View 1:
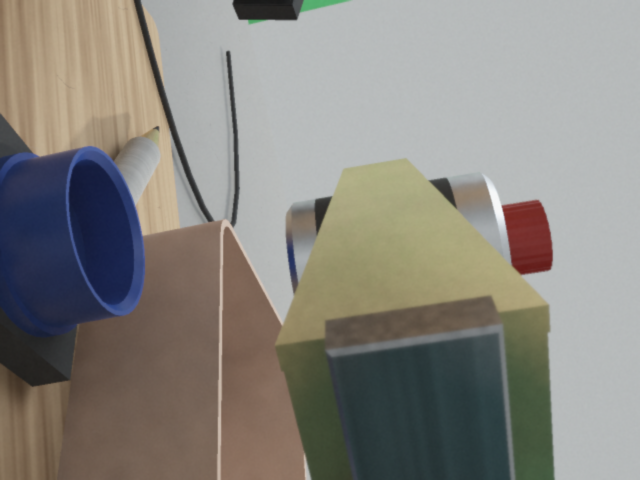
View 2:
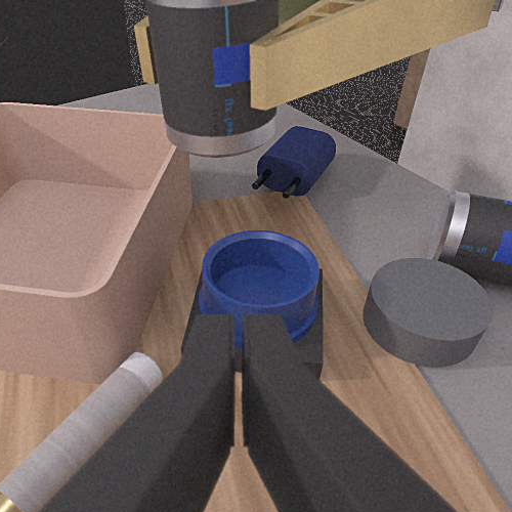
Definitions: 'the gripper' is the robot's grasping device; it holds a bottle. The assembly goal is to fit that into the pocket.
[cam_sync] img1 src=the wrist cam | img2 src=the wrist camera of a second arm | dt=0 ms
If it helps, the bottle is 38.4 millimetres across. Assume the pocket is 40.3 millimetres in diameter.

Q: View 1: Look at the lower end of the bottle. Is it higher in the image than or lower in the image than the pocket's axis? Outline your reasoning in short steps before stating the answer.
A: Leading end at x=298, y=273, pocket at x=109, y=230
Gap along the axis ≈ 47.7 mm
Pushed straight in, it lands at x=133, y=304
Its miss has a component of 76.8 px toward the bottom of the picture
Scale that way ≈ 3.62 px/mm
Offset = 76.8 / 3.62 = 21.2 mm
So: Lower
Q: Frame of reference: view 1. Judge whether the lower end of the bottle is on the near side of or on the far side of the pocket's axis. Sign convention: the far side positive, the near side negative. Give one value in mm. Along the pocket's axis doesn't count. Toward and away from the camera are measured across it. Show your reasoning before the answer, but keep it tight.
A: View 1: leading end at x=298, y=273, pocket at x=109, y=230
View 2: leading end at x=221, y=133, pocket at x=260, y=265
Let g be the gap along the axis, d the offset away from view 1's camera, and s the offset downward in view 1
s ≈ 21.2 mm
In view 1 it looks 45.8 mm out along the axis: 0.92 g + 0.39 d - 0.02 s = 45.8
In view 2 it looks -17.0 mm across the axis (right is positive): -0.83 d - 0.56 s = -17.0
Solving: g = 47.6 mm, d = 6.2 mm
So: +6.2
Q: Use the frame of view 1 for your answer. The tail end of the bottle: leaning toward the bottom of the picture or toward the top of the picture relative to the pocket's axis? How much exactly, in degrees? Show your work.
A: Leading end at x=298, y=273
50 mm back along its center line: x=482, y=244
If it were straight, that would be at x=482, y=239
The difference has a component of 6.0 px toward the bottom of the picture
At about 3.78 px/mm, that's 6.0 / 3.78 = 1.6 mm
Its tail end leans asin(1.6 / 50) = 2° that way, so its leading end points toward the top of the picture
So: 2° down
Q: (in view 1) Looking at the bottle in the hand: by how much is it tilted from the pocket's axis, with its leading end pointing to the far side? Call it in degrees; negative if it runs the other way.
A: -3
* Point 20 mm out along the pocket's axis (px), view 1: x=179, y=216
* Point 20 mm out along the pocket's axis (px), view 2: x=263, y=224
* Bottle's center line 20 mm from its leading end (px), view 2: x=217, y=73
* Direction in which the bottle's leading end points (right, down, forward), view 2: [0.06, 0.71, 0.70]
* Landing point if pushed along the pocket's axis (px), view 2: x=221, y=240
